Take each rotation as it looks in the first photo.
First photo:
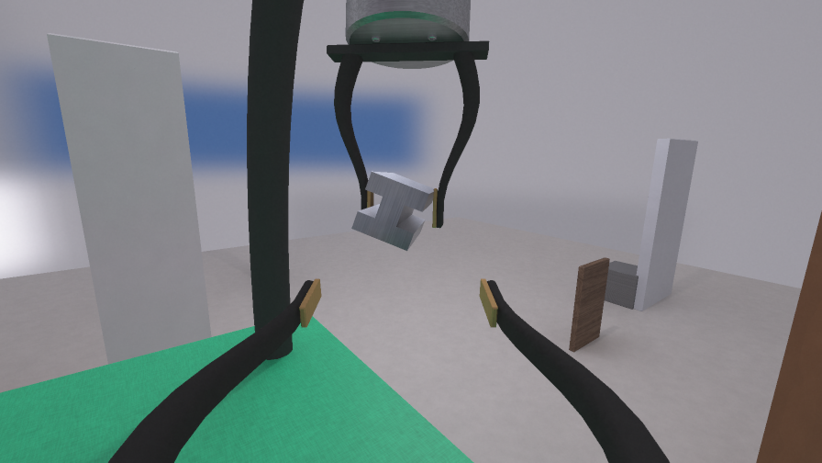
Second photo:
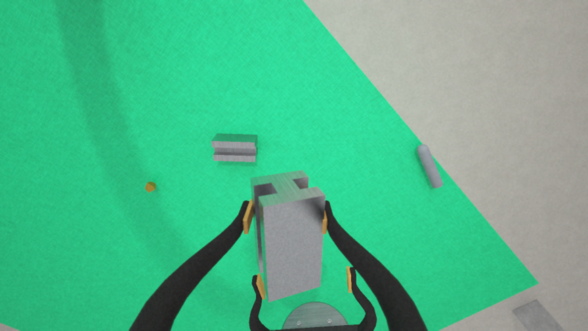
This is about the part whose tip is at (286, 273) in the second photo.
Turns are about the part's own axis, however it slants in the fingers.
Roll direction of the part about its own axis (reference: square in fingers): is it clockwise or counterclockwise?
Clockwise
